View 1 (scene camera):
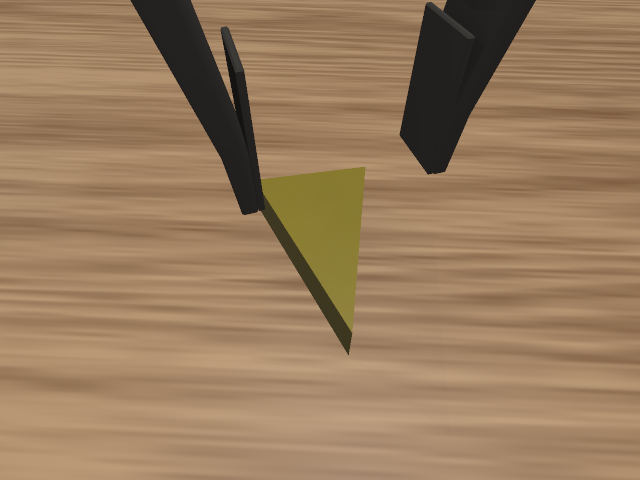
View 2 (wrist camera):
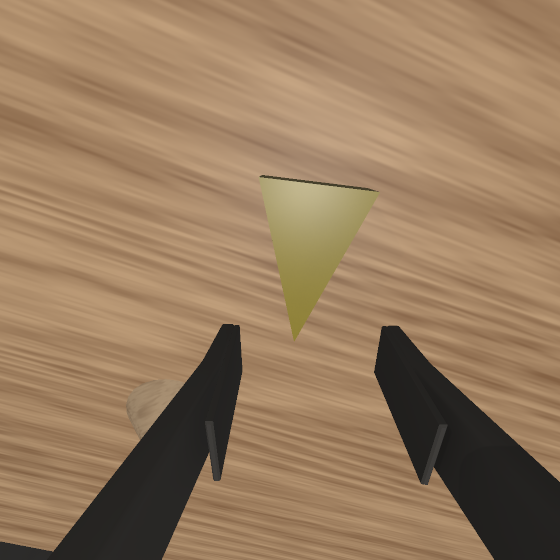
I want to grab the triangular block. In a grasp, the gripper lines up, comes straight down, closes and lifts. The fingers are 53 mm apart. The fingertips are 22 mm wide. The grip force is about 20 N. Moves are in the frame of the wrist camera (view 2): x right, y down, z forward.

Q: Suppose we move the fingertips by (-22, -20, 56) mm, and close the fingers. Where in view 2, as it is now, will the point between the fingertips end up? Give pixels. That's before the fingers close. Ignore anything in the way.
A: (261, 291)

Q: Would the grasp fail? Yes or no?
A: Yes

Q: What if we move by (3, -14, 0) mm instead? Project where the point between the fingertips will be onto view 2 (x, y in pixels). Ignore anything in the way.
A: (316, 313)

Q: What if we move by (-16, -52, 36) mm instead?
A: (270, 231)

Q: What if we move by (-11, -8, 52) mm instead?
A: (280, 312)

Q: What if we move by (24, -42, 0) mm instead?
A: (370, 240)
